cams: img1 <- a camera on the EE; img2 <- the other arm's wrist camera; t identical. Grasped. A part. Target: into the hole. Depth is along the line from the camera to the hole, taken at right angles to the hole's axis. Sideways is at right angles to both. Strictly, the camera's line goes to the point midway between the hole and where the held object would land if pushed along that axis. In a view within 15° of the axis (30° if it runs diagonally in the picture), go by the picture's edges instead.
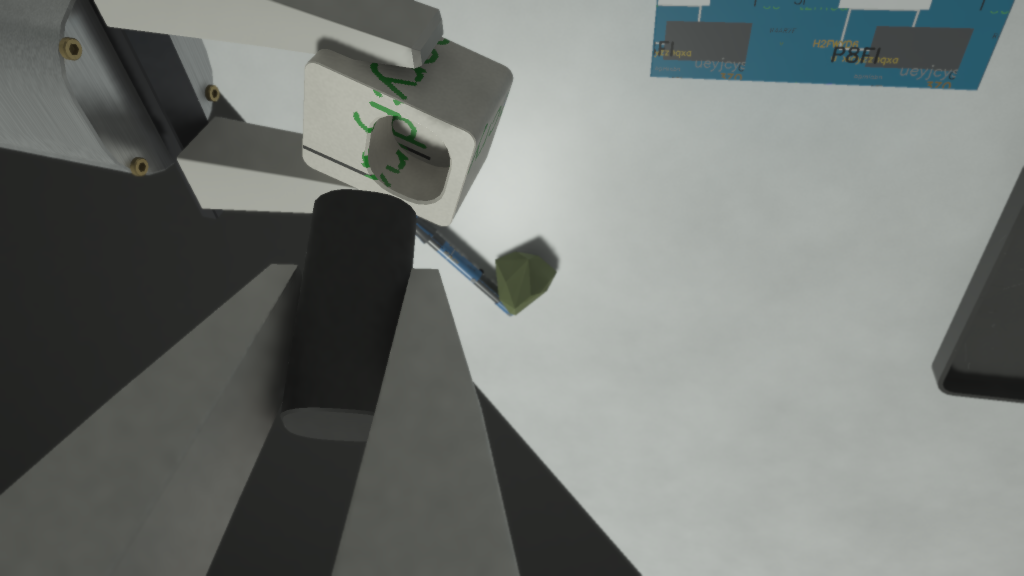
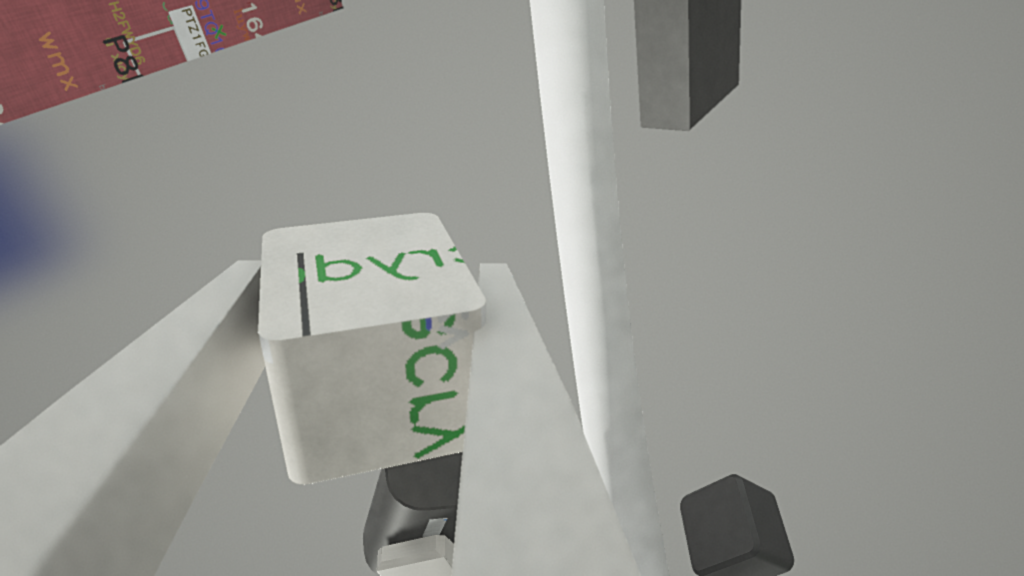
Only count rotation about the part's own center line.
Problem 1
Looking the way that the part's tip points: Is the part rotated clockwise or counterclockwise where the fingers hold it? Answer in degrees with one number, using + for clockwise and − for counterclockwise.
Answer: 10
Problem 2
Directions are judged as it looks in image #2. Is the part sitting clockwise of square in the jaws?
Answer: No
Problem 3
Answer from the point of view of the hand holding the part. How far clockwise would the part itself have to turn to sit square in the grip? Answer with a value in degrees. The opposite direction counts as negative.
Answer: -10
